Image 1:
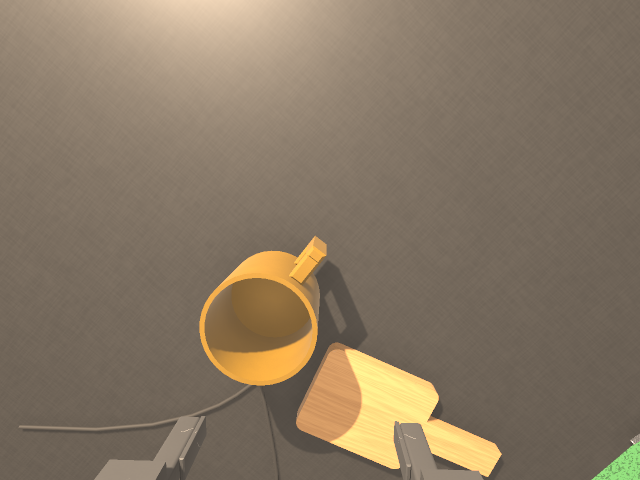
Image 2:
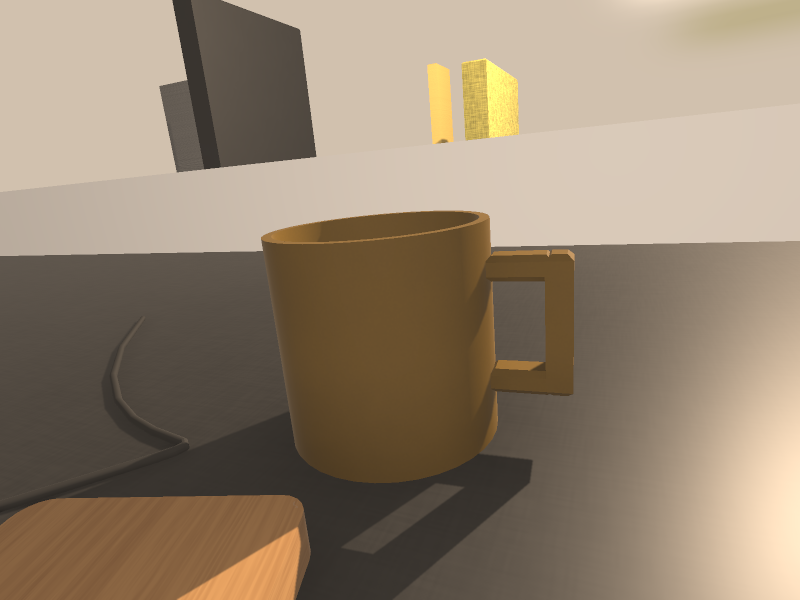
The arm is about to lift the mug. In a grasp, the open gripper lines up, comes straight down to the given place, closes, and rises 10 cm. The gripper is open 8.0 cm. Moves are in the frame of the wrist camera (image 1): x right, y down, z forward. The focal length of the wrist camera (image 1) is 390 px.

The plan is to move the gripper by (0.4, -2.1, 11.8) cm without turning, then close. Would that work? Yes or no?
Yes
